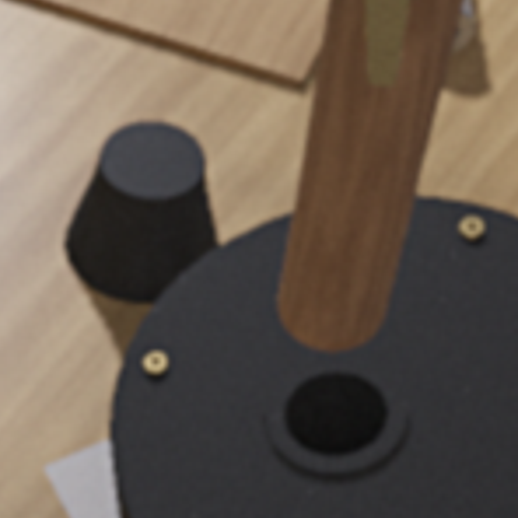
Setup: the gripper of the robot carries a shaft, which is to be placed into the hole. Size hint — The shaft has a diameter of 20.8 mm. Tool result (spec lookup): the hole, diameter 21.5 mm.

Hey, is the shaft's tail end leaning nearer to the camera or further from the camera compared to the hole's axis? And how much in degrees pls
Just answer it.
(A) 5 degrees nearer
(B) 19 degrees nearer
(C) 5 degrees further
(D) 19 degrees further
A
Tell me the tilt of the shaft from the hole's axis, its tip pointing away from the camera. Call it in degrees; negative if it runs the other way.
+5
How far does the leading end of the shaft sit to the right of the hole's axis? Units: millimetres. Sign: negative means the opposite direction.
-1.6
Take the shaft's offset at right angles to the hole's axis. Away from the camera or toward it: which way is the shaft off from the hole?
toward
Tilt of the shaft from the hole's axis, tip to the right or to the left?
left
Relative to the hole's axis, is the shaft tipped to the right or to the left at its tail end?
right
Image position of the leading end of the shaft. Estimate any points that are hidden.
[330, 309]
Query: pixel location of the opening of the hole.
[335, 413]
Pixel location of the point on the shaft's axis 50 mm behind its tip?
[363, 153]
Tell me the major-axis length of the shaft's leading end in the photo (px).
87 px
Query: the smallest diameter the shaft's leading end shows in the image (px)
74 px
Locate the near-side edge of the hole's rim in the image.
[334, 456]
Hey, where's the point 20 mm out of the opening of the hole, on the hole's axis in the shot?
[337, 356]
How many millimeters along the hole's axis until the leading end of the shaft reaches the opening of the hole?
37.0 mm
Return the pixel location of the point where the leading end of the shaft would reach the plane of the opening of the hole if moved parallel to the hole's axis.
[327, 419]
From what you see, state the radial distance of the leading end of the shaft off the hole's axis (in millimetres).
2.1 mm
